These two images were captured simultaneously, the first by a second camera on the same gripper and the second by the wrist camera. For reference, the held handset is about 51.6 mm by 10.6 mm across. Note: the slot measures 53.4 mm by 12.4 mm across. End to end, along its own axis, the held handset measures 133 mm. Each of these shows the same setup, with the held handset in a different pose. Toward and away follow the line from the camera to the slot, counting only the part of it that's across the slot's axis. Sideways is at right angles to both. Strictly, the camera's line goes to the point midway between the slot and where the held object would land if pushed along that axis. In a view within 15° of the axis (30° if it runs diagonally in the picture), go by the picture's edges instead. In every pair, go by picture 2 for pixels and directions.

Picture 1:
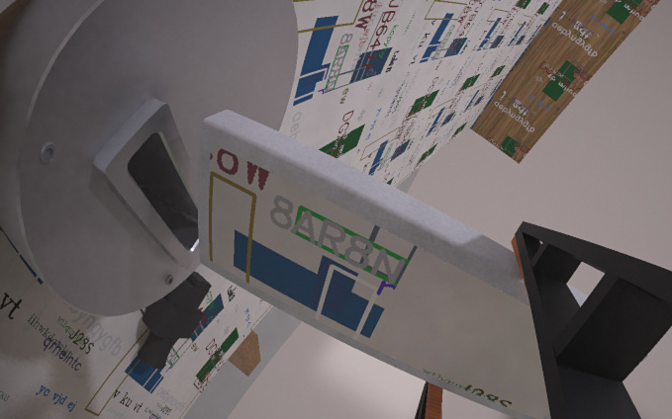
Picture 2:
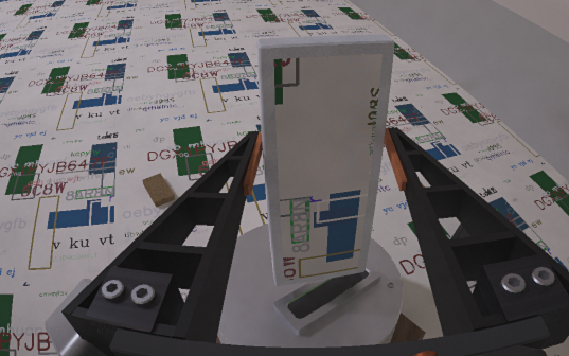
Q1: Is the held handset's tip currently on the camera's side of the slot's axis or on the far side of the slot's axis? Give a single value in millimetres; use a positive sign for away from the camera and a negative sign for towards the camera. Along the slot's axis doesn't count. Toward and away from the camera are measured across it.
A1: 3.5
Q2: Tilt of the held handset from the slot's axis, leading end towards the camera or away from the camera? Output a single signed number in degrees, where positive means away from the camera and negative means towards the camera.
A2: 0
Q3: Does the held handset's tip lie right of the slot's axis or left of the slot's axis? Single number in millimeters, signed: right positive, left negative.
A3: -6.4
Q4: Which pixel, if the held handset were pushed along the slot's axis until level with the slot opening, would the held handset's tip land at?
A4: (319, 284)
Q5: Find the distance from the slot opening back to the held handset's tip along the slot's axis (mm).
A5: 10.7

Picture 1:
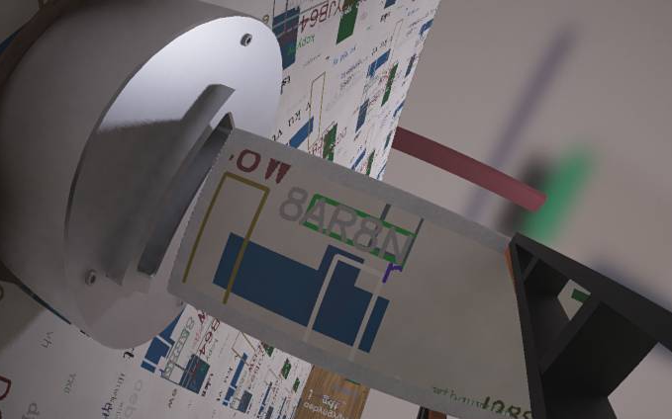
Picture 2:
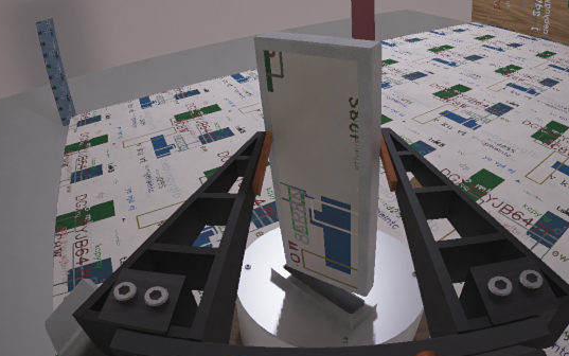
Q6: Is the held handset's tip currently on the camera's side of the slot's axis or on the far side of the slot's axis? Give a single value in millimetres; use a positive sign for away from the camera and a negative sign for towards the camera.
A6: 0.3
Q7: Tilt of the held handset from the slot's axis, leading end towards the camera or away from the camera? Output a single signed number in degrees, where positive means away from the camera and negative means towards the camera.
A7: 8
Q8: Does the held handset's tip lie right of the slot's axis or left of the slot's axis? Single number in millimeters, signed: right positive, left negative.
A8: 3.2
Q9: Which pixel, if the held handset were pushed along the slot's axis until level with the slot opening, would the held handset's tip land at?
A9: (327, 284)
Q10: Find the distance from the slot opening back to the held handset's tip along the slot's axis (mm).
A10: 7.3

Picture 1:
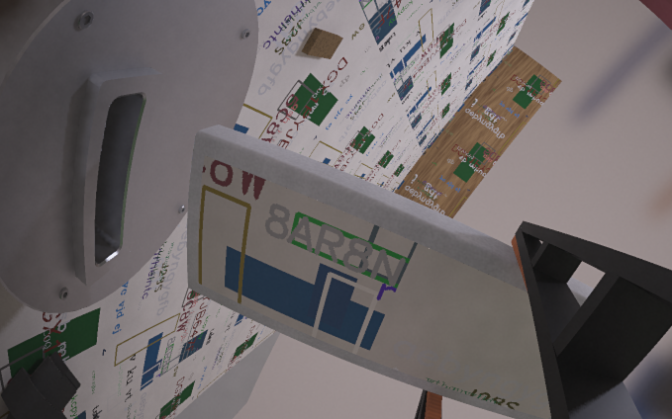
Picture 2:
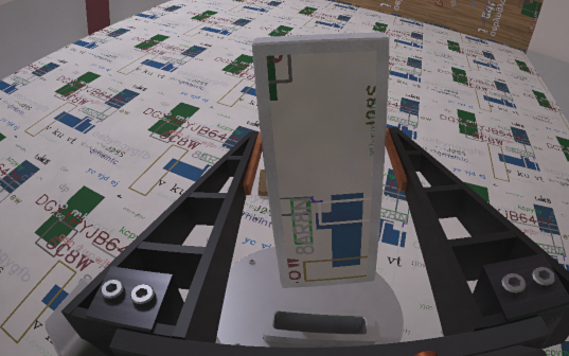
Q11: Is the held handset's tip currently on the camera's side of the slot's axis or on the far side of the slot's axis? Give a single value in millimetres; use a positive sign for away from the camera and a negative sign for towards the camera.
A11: 12.9
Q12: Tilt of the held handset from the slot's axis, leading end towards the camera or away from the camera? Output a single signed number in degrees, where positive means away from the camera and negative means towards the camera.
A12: 4
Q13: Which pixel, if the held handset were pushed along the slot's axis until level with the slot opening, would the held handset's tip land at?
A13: (321, 306)
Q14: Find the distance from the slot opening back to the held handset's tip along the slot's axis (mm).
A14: 26.3

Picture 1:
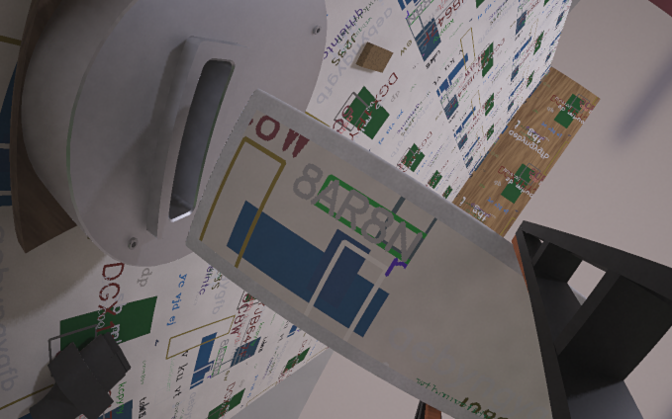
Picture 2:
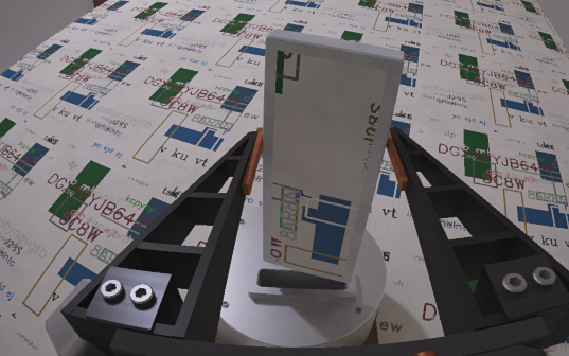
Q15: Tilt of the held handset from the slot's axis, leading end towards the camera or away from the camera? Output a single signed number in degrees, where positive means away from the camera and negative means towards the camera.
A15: 0
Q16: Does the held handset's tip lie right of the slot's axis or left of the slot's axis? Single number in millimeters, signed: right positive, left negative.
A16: 2.6
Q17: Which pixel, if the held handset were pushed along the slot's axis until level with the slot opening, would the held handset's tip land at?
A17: (307, 280)
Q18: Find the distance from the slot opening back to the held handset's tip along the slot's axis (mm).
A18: 14.6

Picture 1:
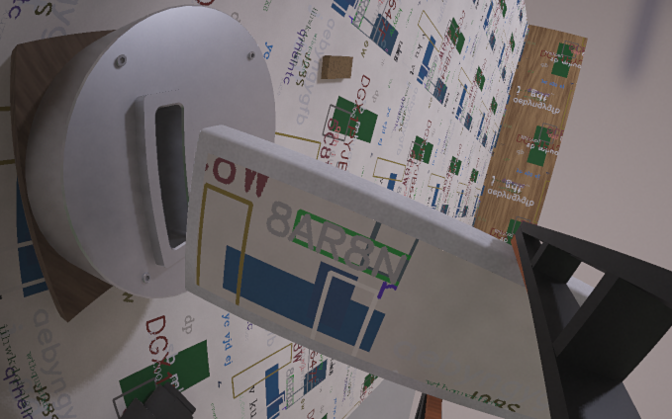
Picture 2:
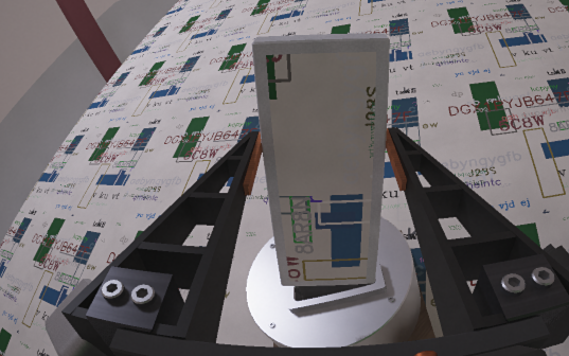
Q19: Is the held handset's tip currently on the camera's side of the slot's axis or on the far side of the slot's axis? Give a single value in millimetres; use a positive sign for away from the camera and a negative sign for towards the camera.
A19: -16.0
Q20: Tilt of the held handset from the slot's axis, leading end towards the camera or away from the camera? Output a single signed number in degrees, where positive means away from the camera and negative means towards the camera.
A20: -2
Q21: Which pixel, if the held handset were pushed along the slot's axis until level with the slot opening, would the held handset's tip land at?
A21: (341, 303)
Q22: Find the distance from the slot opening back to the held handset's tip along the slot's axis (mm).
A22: 31.5
